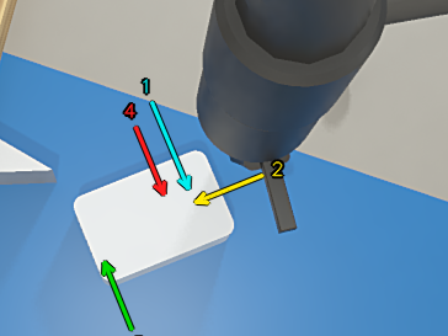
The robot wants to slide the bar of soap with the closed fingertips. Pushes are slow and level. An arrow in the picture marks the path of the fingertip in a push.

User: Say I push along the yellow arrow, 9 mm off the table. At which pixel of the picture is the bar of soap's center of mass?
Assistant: [153, 219]

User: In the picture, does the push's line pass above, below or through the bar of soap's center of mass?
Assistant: Through it

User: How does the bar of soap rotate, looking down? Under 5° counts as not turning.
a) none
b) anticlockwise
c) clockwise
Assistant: a
